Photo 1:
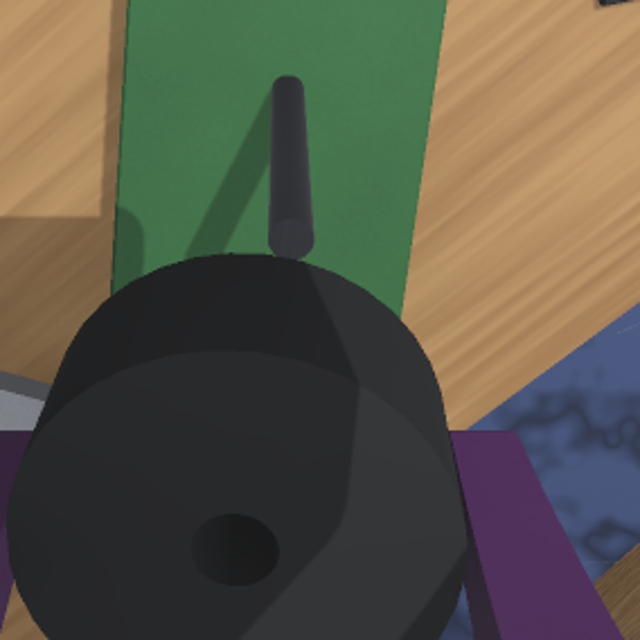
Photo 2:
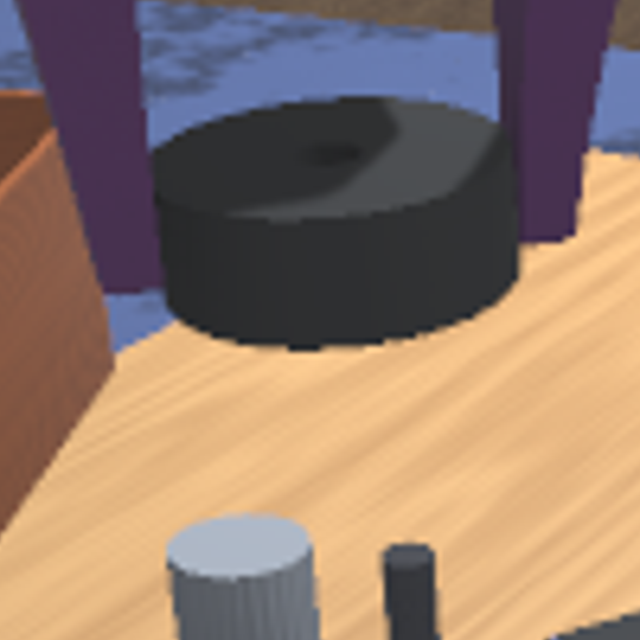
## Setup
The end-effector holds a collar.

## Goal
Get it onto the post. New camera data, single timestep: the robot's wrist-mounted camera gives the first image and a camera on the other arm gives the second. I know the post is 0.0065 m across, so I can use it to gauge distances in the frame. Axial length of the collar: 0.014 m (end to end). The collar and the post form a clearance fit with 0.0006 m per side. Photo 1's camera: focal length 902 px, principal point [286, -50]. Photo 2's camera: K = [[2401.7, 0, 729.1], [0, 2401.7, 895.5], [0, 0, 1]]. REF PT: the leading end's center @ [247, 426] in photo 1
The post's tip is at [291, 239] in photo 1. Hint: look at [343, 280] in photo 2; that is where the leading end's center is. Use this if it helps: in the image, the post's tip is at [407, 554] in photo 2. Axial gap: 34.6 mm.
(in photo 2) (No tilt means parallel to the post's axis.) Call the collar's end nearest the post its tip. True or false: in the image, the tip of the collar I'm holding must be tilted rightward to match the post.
False

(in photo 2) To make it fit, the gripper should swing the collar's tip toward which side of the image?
Left

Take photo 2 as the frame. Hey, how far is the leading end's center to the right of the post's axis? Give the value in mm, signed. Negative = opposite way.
-5

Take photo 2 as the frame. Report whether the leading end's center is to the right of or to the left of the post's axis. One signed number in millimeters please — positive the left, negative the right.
5
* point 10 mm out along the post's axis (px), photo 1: [292, 282]
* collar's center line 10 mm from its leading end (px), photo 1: [238, 508]
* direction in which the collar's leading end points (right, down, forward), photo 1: [0.04, -0.24, 0.97]
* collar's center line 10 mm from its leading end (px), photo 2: [332, 192]
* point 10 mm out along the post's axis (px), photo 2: [401, 477]
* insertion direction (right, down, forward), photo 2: [-0.01, 0.82, 0.57]
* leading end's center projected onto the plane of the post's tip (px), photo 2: [367, 560]
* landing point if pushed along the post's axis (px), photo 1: [256, 238]

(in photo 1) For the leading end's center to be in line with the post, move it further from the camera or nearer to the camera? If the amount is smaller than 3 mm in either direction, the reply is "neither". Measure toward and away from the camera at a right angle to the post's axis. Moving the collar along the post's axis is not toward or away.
neither

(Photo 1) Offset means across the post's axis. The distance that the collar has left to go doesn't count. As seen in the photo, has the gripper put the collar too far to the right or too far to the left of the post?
It has put it too far to the left.

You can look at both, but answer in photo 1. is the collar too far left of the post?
yes
